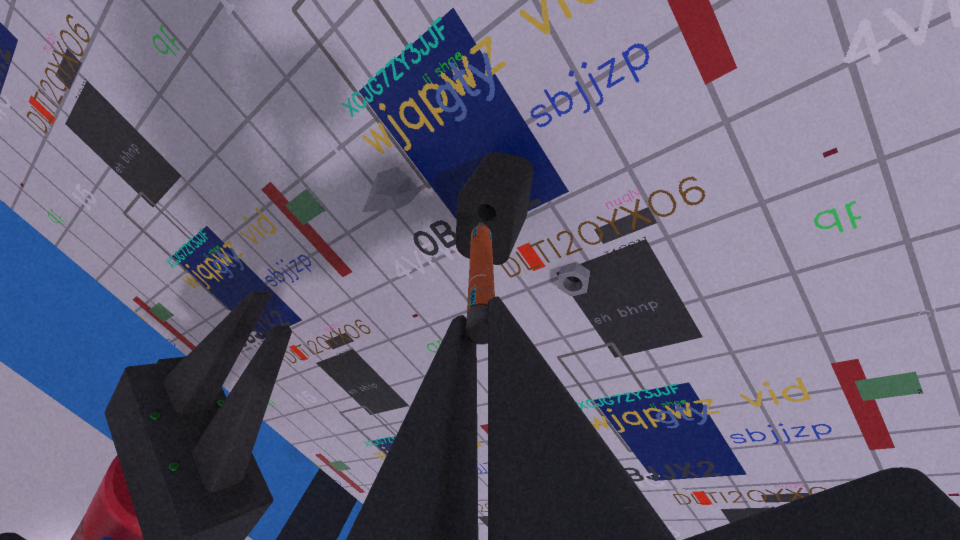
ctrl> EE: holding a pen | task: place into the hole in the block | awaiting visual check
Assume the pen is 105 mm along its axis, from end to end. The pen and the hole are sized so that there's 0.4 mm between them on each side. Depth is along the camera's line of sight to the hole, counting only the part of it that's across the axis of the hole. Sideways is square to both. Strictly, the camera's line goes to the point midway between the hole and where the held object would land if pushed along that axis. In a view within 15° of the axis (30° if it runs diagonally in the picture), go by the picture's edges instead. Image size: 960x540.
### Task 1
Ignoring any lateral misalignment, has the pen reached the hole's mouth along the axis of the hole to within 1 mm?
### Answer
No

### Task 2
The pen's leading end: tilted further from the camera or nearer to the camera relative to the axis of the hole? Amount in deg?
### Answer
Further, 19 deg

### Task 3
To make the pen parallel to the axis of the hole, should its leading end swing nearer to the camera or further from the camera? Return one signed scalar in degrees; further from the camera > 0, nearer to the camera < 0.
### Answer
-19
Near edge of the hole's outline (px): x=490, y=206
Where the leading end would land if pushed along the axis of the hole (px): x=486, y=213
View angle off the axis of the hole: 35 deg
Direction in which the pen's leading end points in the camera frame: [0.00, -0.43, 0.90]
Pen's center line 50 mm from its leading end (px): x=481, y=261
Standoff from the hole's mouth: 9.1 mm
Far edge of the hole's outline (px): x=482, y=220

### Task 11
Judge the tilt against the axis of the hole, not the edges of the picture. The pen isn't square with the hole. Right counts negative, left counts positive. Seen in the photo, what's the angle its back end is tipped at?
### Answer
-10°

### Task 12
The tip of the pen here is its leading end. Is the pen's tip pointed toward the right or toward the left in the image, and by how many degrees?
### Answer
Toward the left, 10°
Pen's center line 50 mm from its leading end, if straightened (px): x=447, y=279
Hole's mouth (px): x=486, y=213
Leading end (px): x=481, y=221
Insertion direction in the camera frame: [0.30, -0.59, 0.75]
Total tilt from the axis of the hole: 21 deg
